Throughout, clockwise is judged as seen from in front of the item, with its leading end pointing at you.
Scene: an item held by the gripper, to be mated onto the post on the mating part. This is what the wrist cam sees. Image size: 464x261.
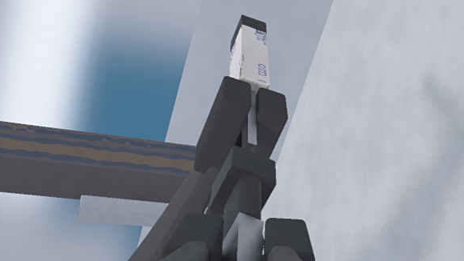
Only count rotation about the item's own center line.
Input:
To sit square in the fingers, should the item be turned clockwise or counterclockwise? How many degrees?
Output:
clockwise, 22.4°
